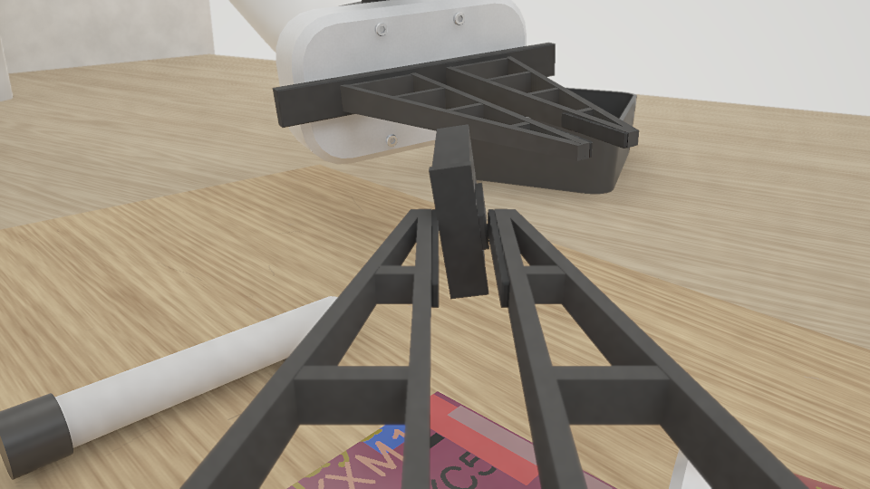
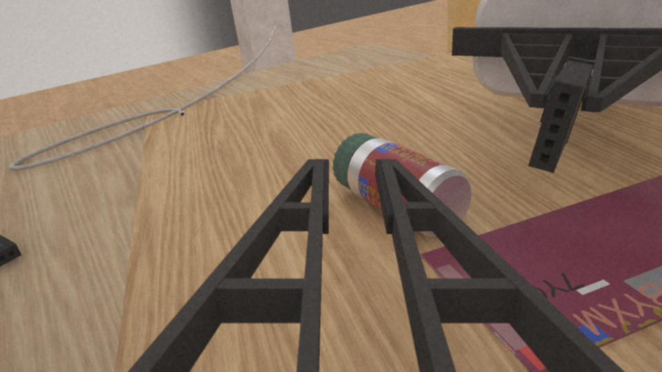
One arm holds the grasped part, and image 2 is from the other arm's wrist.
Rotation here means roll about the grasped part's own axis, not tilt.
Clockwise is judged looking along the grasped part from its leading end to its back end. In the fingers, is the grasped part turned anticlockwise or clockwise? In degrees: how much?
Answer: clockwise, 9 degrees
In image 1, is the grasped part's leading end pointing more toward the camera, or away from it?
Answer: away
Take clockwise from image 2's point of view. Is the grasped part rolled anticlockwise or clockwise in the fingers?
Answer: clockwise
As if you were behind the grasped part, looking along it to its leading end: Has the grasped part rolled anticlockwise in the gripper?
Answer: yes
